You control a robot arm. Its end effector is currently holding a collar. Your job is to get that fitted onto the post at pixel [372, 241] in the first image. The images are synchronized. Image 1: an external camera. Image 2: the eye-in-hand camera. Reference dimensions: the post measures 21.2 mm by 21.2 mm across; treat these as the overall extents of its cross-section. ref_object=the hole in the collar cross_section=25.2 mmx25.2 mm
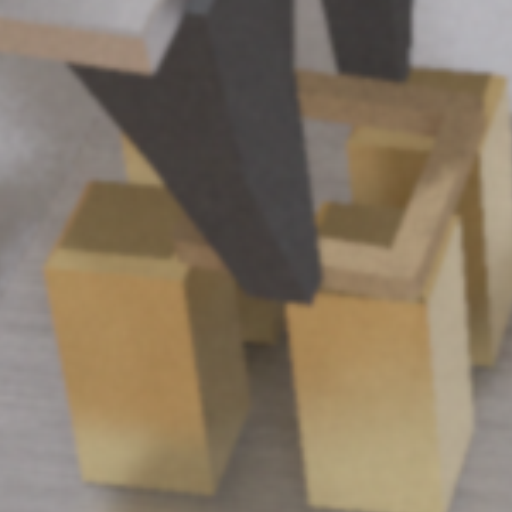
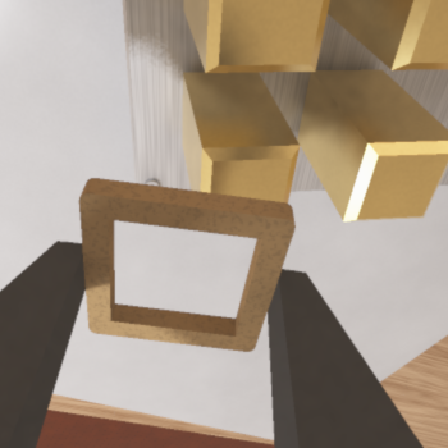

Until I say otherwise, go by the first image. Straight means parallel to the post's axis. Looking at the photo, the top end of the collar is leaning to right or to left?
left
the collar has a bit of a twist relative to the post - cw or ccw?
cw
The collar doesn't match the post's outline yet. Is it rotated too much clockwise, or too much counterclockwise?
It's rotated too much clockwise.
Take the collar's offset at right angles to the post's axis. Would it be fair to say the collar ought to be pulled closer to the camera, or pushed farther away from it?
pushed
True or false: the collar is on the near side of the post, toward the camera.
True
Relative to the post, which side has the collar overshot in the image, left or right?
Left
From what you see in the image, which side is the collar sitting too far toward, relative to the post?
The left
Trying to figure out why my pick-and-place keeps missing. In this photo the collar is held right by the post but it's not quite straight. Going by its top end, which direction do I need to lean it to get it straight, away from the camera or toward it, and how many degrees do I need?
Away from the camera, 10°
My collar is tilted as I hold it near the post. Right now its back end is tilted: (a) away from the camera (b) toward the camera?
b
